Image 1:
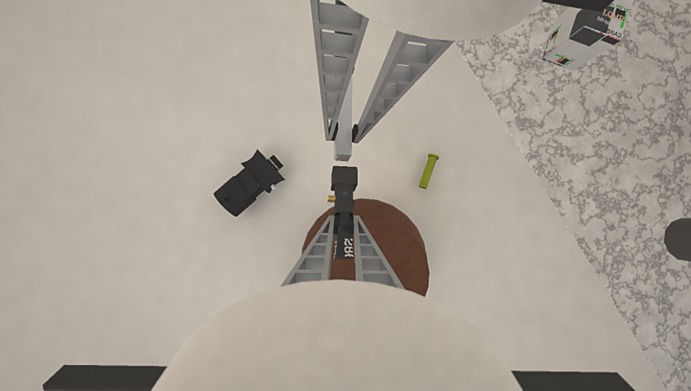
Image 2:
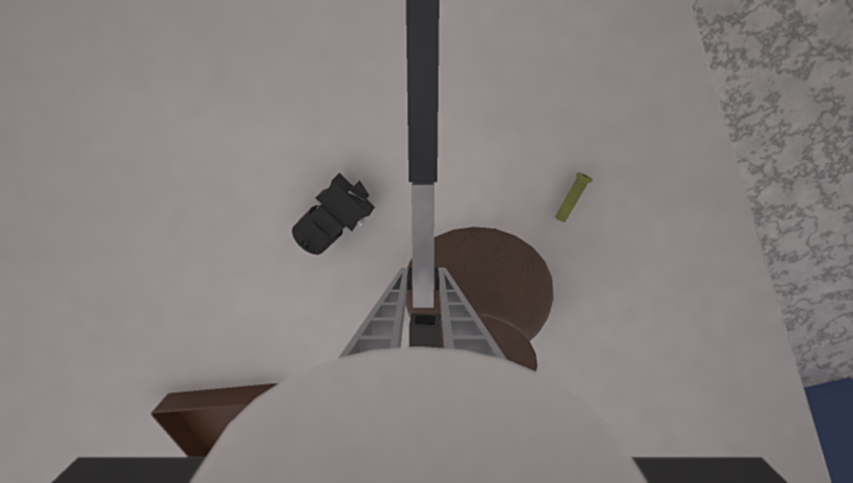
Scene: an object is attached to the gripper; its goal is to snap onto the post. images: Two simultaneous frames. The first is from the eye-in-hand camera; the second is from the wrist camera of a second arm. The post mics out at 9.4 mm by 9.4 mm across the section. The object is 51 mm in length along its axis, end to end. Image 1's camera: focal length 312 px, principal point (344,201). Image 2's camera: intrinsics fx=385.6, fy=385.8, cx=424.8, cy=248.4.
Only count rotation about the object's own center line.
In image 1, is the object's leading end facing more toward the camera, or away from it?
away
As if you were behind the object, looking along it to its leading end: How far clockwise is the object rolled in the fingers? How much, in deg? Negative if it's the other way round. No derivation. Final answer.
6
